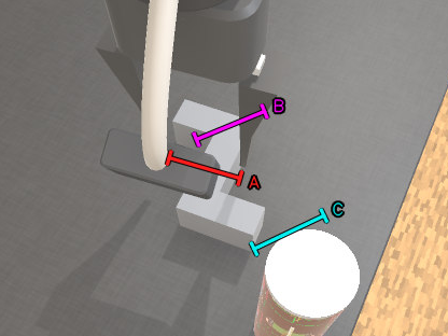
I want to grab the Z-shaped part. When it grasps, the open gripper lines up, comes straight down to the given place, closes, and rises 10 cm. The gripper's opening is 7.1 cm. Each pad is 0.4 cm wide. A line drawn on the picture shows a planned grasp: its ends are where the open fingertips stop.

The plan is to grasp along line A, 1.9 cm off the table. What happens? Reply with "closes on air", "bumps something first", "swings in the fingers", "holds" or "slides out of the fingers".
holds
